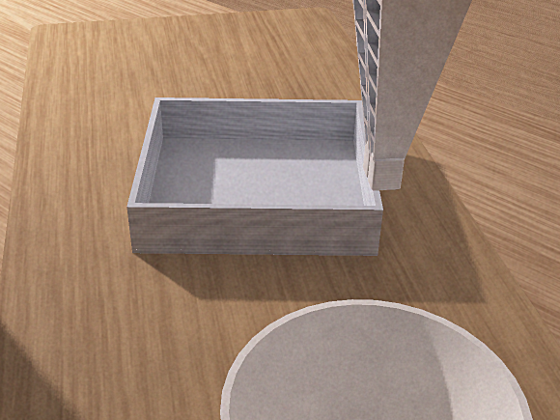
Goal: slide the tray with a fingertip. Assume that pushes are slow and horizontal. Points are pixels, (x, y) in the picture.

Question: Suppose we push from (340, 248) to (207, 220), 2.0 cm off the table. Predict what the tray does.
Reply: It slides, and turns clockwise by about 10° (seen from above).
